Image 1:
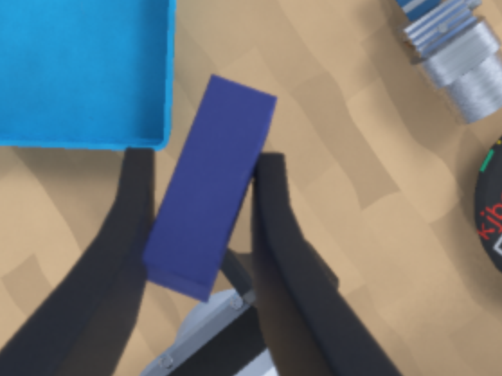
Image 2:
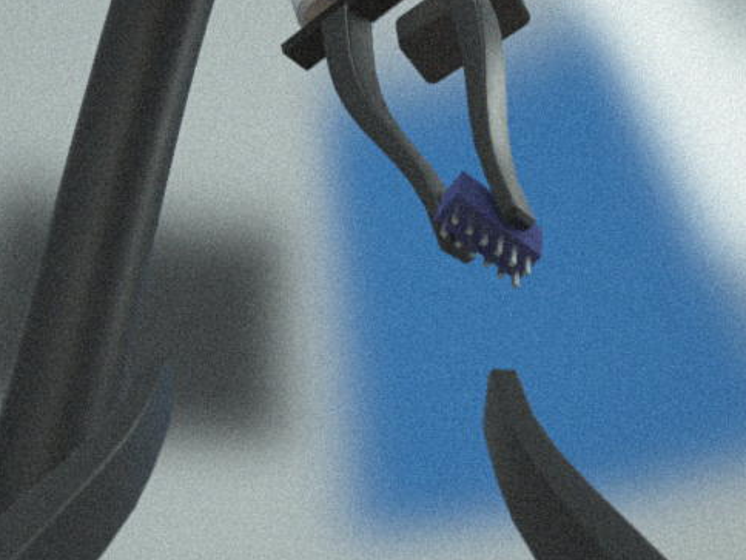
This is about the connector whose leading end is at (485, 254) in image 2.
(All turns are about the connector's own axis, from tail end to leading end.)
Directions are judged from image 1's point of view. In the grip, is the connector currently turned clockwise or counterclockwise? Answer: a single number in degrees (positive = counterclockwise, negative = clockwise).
-18.3
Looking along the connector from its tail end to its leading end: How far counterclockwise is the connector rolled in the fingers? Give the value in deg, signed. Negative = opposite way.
-18.3
